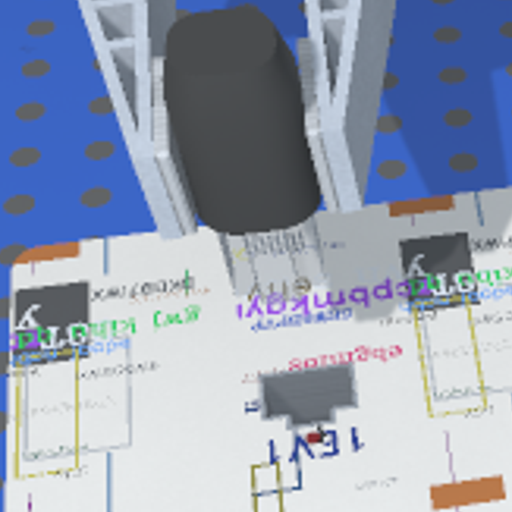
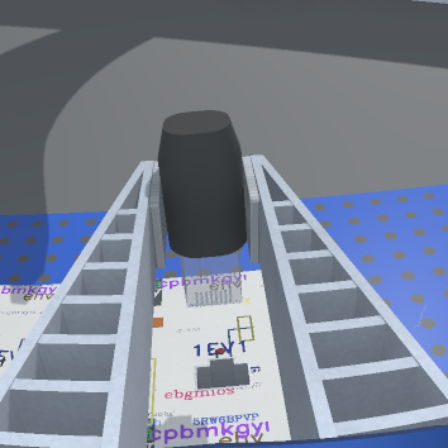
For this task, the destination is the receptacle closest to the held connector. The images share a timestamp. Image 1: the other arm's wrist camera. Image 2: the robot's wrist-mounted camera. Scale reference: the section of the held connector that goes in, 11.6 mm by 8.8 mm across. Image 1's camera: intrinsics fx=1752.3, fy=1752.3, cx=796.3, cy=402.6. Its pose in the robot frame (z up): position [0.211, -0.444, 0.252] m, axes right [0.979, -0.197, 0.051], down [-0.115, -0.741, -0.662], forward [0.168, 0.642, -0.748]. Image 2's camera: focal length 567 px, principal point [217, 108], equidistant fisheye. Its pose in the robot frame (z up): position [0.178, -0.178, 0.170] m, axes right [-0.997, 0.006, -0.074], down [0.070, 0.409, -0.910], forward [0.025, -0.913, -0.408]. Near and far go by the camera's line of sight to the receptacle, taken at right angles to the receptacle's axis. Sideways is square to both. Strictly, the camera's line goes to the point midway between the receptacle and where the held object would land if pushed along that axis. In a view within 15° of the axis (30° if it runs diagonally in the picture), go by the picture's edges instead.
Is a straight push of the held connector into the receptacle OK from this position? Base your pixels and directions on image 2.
Yes. It's lined up and straight, so push it straight in.
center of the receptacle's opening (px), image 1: [308, 391]
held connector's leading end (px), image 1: [279, 273]
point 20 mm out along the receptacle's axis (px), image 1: [285, 300]
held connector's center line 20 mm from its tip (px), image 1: [252, 166]
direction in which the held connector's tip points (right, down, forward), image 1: [-0.07, 0.61, 0.79]
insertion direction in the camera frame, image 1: [-0.07, 0.61, 0.79]
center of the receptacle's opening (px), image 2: [222, 376]
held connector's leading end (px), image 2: [214, 296]
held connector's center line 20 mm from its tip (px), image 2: [205, 217]
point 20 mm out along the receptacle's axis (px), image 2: [216, 315]
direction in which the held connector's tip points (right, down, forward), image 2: [0.08, 0.94, 0.34]
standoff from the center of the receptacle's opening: 25.5 mm
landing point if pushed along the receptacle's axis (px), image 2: [222, 376]
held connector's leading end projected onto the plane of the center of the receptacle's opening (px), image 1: [308, 390]
